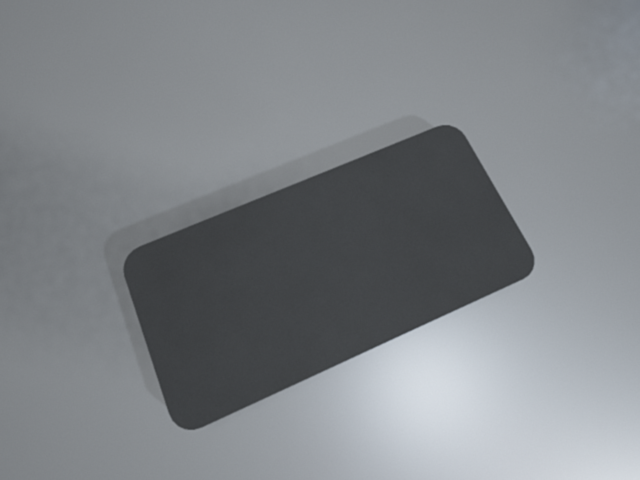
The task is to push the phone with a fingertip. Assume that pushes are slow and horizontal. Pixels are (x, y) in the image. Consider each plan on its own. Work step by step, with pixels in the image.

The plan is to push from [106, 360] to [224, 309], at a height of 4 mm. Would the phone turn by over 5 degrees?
Center of mass: [330, 264]
The line of the push goes through the center of mass.
That leaves almost no lever to turn it.
Answer: No

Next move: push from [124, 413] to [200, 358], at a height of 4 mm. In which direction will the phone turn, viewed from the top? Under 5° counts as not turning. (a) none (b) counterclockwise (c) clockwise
Center of mass: [330, 264]
The line of the push goes through the center of mass.
That leaves almost no lever to turn it.
Answer: a

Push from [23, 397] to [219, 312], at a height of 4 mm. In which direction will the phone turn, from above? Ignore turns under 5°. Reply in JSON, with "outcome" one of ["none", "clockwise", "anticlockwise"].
Center of mass: [330, 264]
The line of the push goes through the center of mass.
That leaves almost no lever to turn it.
Answer: {"outcome": "none"}

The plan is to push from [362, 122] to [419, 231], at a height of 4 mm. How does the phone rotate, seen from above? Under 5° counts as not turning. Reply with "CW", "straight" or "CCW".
Center of mass: [330, 264]
Looking along the push, its line passes 38 mm left of the center of mass.
Pushing on the left turns it clockwise.
Answer: CW

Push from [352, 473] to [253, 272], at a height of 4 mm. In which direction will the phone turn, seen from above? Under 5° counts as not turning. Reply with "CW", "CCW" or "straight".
Center of mass: [330, 264]
Looking along the push, its line passes 28 mm left of the center of mass.
Pushing on the left turns it clockwise.
Answer: CW
